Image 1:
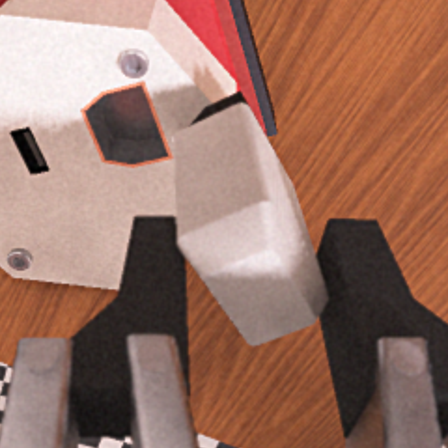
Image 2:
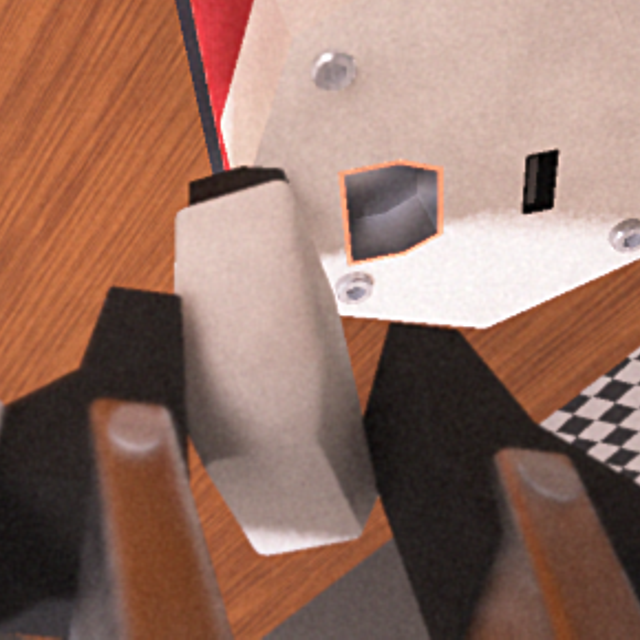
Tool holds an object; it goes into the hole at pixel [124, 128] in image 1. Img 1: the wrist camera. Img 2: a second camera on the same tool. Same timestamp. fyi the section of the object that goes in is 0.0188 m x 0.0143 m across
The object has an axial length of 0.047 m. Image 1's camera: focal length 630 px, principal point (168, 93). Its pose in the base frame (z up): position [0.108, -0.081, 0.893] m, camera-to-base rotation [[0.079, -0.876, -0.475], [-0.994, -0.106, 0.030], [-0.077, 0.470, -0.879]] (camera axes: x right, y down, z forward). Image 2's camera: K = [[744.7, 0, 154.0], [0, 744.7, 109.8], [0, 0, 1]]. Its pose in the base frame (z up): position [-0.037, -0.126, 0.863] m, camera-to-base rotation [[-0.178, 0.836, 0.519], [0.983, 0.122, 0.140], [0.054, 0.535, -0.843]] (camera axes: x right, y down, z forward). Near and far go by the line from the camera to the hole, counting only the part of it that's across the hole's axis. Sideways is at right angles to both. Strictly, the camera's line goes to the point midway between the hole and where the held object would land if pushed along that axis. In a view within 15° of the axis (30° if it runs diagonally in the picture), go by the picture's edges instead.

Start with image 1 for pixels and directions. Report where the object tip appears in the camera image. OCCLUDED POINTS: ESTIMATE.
(229, 136)
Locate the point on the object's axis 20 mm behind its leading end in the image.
(240, 191)
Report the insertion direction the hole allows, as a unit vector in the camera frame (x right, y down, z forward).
[0.08, -0.47, 0.88]
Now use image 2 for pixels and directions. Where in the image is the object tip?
(252, 212)
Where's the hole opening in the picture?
(392, 211)
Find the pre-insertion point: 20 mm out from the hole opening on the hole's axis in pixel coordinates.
(438, 304)
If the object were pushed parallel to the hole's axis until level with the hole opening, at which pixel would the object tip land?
(251, 206)
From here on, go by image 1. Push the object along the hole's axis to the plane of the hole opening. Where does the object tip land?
(229, 132)
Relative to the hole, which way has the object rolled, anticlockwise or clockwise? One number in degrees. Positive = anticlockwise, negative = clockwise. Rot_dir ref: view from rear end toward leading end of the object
10.9
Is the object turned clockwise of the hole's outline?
No.
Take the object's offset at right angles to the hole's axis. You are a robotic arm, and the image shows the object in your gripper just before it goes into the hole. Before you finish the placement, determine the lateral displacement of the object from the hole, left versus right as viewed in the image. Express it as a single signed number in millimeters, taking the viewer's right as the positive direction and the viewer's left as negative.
+23 mm
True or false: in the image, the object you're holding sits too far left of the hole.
False
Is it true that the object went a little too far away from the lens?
No
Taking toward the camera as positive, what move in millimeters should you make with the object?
-2 mm
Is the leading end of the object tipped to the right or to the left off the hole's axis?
Left
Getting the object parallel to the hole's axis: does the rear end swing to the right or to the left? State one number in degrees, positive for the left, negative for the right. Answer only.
5.4
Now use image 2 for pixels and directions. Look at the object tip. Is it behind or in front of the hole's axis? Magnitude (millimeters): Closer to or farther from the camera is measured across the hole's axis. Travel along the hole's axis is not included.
11 mm in front
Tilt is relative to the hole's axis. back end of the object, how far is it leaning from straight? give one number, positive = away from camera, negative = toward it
-3.0°
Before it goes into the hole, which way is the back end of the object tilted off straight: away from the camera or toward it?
The back end is tilted 3.0° toward the camera.
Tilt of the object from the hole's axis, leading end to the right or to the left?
Right
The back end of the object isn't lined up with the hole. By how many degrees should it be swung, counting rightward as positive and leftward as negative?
+4.6°
